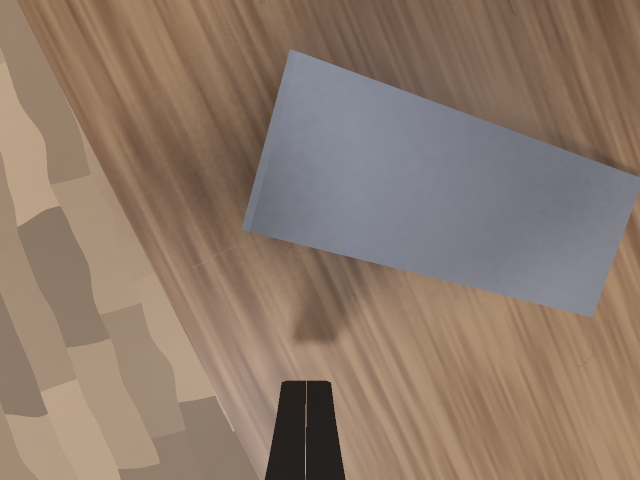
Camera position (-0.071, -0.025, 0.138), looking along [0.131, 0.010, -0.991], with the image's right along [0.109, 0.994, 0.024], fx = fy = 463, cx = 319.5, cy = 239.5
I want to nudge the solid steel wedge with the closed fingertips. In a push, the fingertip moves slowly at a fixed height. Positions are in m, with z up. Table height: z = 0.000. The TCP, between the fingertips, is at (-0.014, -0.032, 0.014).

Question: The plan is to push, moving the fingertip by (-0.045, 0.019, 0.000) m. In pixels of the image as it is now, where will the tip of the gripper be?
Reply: (358, 220)

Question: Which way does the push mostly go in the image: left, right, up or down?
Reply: up

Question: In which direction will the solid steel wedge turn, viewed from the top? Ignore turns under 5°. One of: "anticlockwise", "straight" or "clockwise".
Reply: clockwise
